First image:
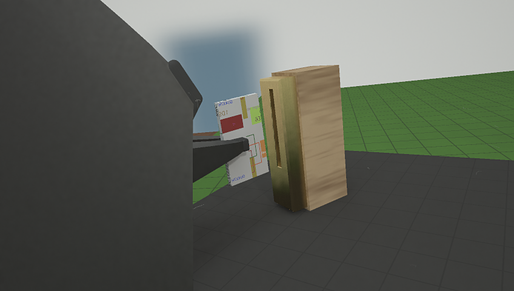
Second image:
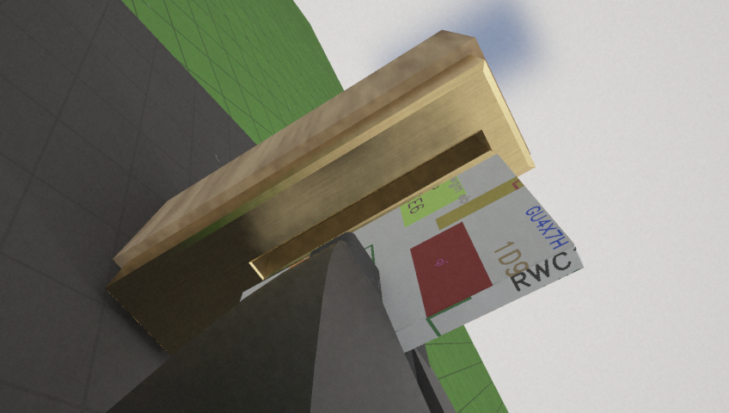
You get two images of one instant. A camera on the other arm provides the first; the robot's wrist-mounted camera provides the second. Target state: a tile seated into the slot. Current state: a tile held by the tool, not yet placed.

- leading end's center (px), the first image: (261, 133)
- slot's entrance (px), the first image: (275, 129)
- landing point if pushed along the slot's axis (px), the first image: (275, 129)
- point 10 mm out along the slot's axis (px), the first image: (265, 131)

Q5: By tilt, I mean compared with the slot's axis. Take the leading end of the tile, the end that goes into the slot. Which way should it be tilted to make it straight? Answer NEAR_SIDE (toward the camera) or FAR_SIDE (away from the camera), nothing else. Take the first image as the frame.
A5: NEAR_SIDE

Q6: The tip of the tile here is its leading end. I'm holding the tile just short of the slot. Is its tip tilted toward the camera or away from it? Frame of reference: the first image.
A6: Away from the camera.
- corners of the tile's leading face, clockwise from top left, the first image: (254, 93), (257, 93), (269, 171), (265, 170)
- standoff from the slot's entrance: 13 mm
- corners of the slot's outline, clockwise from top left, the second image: (251, 262), (480, 131), (490, 150), (263, 278)
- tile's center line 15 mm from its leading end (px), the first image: (246, 138)

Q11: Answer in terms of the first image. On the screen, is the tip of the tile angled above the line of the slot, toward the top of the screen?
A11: Yes
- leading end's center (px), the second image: (367, 234)
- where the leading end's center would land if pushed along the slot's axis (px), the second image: (365, 210)
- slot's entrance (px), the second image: (365, 209)
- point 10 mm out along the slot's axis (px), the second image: (367, 226)

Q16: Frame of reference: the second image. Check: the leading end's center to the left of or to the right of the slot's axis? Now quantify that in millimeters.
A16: 0 mm

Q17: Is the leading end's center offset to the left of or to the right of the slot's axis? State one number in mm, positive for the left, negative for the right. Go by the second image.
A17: 0
